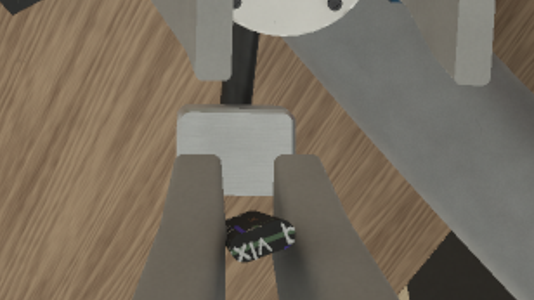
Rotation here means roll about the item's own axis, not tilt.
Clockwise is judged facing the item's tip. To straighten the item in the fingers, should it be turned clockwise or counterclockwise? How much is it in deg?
Counterclockwise, 19.5 degrees
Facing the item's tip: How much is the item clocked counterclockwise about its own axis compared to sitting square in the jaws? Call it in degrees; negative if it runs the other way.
-19.5
